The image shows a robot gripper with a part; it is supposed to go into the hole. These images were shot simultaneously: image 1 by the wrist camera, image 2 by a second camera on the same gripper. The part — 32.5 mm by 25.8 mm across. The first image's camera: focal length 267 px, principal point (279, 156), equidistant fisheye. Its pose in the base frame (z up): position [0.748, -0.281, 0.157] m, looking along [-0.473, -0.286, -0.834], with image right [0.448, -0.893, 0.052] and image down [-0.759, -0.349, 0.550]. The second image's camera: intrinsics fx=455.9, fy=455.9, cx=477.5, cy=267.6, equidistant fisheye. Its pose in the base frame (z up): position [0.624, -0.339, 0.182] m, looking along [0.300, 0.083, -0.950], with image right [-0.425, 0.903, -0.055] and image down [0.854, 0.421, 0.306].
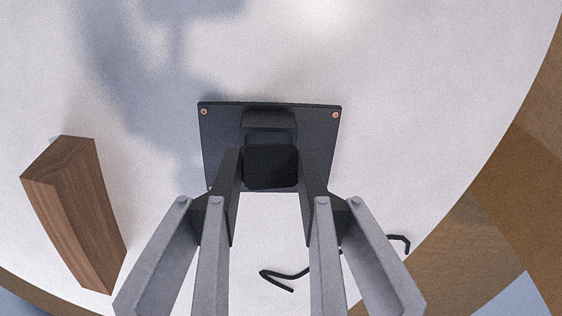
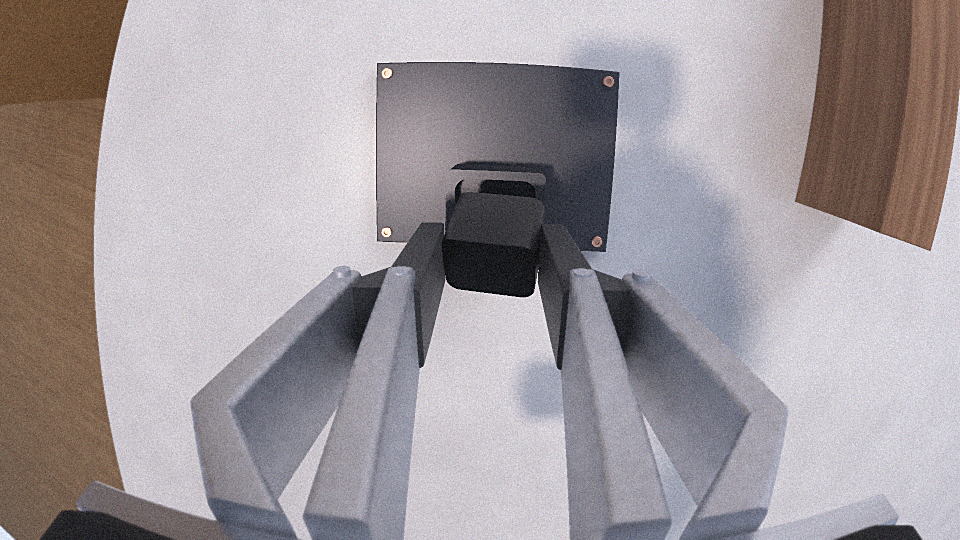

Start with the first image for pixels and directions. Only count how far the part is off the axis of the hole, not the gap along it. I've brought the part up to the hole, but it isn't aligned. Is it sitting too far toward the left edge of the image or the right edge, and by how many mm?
The left edge, 3.2 mm
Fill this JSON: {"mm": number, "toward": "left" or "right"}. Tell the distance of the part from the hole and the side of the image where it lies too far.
{"mm": 3.2, "toward": "left"}
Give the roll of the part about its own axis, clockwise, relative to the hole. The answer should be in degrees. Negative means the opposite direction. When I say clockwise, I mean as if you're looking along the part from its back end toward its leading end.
-2
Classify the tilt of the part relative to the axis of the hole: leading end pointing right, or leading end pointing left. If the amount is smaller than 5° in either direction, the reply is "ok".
left
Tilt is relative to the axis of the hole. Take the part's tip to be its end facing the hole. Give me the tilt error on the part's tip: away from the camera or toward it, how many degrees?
Away from the camera, 30°
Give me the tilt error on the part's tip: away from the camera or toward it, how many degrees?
Away from the camera, 30°
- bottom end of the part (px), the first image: (263, 162)
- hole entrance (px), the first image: (268, 148)
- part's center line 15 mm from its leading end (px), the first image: (267, 165)
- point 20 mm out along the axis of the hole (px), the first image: (268, 164)
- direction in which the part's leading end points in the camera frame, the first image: [-0.23, -0.06, 0.97]
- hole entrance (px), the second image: (494, 212)
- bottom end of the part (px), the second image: (502, 220)
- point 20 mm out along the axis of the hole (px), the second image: (493, 222)
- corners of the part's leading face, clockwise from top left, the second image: (457, 190), (545, 198), (543, 249), (464, 240)
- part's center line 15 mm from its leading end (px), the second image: (494, 247)
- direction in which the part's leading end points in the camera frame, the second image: [0.22, -0.72, 0.66]
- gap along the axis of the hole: 17.6 mm
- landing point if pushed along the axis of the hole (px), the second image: (502, 212)
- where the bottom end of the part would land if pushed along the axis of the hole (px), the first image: (263, 149)
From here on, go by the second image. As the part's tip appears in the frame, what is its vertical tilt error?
Tip tilted up
